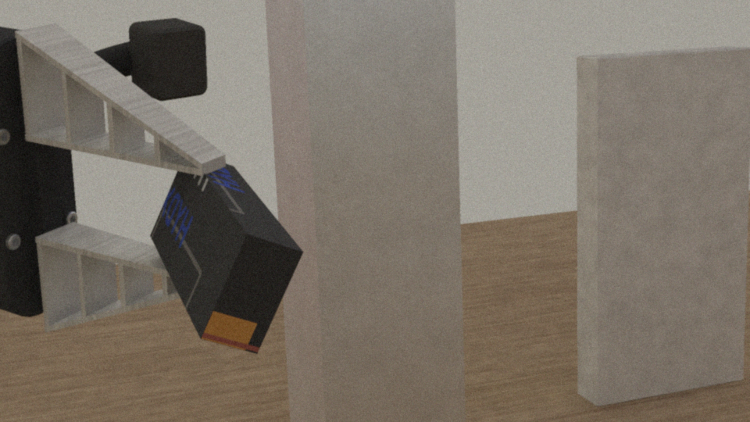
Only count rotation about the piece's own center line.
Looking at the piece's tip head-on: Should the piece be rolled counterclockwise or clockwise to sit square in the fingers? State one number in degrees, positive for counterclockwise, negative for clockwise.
+25
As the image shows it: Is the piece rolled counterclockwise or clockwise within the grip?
Clockwise
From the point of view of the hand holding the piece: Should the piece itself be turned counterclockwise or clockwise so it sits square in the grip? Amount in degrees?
25° clockwise
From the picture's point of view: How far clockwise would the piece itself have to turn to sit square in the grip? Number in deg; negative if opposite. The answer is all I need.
-25
